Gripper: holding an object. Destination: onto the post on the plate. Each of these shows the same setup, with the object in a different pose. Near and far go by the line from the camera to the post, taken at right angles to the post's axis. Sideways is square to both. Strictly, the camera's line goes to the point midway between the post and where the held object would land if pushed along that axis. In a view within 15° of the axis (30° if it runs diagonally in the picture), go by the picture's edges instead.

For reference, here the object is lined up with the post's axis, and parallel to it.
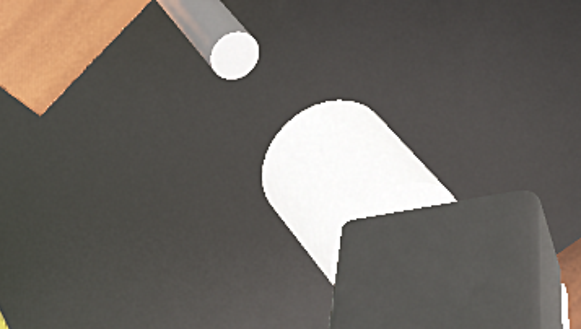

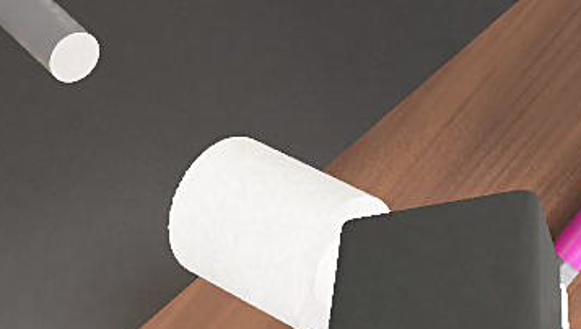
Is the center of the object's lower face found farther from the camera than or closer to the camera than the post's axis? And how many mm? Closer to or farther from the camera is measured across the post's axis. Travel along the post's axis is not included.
farther, 1.6 mm
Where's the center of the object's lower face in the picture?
(220, 204)
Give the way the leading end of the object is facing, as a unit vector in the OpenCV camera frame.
[-0.80, -0.42, 0.43]

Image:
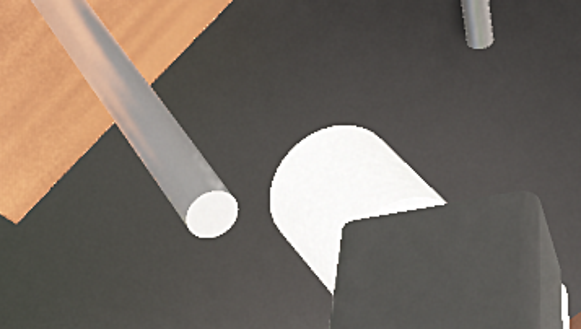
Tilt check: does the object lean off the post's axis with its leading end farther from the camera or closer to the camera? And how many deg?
farther, 4 degrees
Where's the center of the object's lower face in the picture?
(331, 186)
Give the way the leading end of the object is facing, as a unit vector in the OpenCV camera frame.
[-0.50, -0.56, 0.66]

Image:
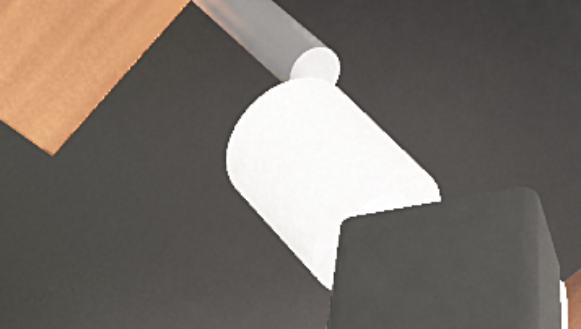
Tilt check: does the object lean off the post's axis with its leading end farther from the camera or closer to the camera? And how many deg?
closer, 7 degrees
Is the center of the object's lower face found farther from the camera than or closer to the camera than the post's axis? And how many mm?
closer, 1.3 mm
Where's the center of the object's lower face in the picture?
(288, 139)
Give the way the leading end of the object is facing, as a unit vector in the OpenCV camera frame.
[-0.59, -0.63, 0.50]

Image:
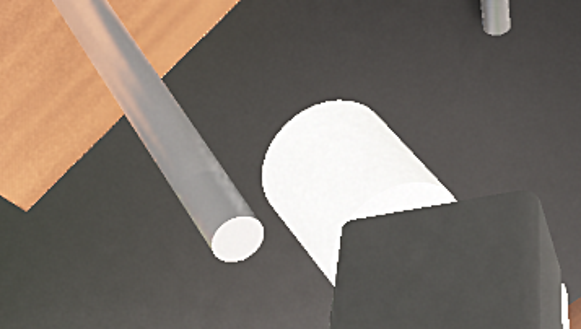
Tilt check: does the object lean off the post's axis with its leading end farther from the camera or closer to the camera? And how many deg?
farther, 2 degrees
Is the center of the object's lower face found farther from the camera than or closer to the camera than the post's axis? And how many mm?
closer, 2.5 mm
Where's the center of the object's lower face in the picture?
(325, 161)
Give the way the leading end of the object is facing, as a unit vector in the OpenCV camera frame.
[-0.50, -0.61, 0.61]

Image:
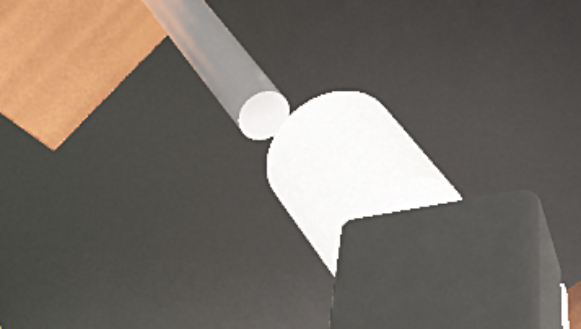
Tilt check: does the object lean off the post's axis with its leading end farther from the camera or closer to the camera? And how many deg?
0 degrees
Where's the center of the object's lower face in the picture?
(330, 151)
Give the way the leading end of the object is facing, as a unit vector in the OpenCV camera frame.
[-0.48, -0.63, 0.60]

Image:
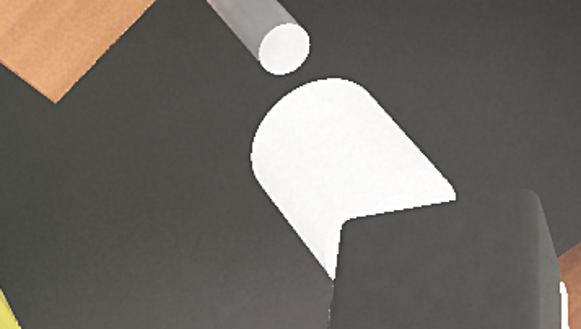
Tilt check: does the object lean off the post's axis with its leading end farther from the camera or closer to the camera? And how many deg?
closer, 3 degrees
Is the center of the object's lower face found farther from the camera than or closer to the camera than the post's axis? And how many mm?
farther, 1.2 mm
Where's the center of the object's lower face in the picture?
(314, 139)
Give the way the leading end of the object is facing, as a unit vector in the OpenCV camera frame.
[-0.52, -0.65, 0.56]
